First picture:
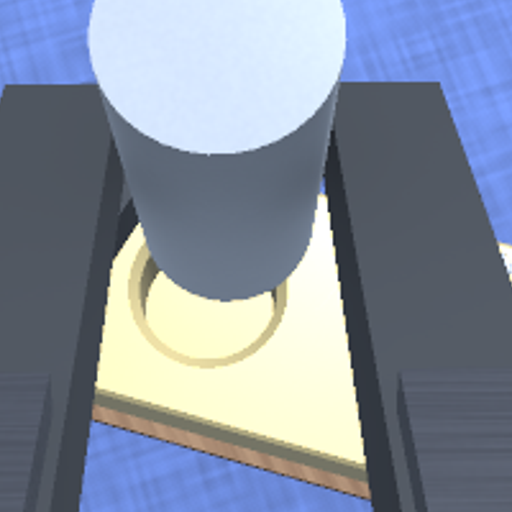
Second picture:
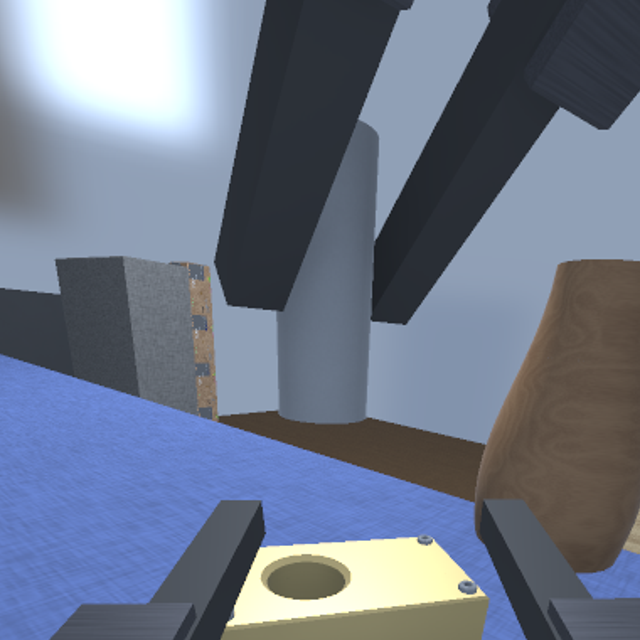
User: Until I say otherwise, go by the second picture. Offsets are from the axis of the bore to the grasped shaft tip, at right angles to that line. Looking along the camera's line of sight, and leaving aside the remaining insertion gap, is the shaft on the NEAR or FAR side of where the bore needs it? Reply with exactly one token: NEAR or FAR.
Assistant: FAR

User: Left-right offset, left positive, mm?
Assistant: -3.6 mm

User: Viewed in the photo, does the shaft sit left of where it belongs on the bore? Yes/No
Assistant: No
